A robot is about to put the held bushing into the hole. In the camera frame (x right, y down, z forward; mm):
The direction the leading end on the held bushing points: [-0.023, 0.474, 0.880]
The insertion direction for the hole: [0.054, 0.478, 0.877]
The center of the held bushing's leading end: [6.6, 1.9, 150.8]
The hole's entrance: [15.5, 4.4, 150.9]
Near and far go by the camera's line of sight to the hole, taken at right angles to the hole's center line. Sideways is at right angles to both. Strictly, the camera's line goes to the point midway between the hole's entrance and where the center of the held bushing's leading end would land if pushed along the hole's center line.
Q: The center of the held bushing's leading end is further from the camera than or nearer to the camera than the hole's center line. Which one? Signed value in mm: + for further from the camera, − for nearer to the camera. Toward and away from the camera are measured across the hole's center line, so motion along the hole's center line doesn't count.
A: 1.6
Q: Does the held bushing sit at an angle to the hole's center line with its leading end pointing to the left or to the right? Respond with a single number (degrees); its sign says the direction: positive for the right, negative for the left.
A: -4.4
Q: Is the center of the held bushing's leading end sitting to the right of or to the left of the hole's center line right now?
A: left
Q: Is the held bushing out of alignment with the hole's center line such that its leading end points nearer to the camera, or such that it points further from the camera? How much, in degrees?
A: 0.1 degrees further
